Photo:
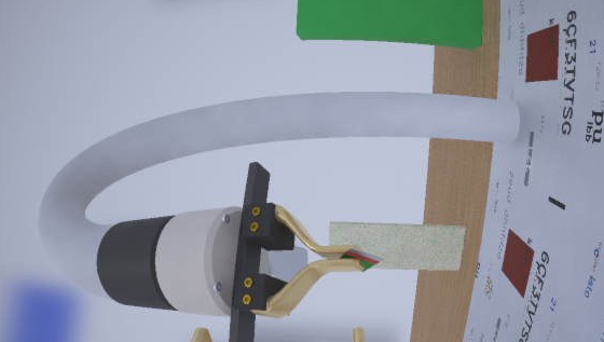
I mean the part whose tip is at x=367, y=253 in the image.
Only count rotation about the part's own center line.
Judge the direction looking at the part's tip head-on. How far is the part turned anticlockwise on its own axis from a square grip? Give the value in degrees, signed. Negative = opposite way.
-14
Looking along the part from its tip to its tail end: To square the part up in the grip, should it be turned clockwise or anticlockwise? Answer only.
anticlockwise
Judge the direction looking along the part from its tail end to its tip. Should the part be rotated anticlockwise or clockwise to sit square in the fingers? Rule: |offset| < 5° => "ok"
clockwise
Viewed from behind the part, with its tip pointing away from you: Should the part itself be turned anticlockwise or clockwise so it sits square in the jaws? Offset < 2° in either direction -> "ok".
clockwise
